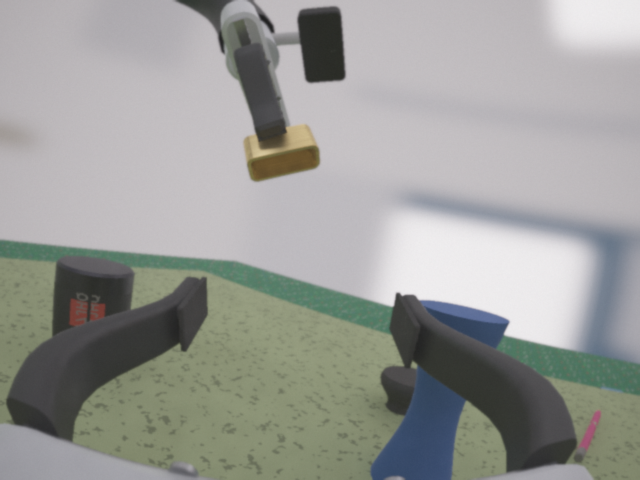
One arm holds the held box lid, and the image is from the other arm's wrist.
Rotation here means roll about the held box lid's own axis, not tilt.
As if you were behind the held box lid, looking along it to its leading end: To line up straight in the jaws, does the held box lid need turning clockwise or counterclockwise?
Clockwise
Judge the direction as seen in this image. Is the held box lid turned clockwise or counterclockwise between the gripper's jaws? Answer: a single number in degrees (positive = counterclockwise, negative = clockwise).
-6.9
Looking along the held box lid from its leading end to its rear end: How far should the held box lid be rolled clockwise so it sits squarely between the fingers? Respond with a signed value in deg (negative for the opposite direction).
-6.9
